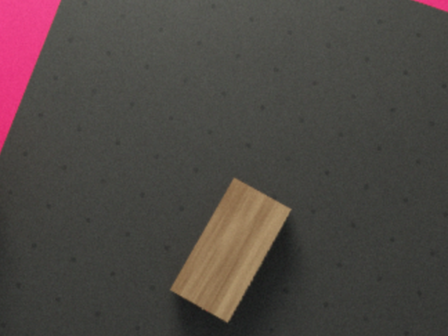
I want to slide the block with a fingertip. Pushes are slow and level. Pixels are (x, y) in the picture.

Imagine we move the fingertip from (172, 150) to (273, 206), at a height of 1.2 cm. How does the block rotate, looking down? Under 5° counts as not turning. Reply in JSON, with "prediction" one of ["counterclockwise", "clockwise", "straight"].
{"prediction": "clockwise"}

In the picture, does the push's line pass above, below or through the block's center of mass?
Above it

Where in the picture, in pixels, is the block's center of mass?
(231, 251)

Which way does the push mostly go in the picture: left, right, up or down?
right
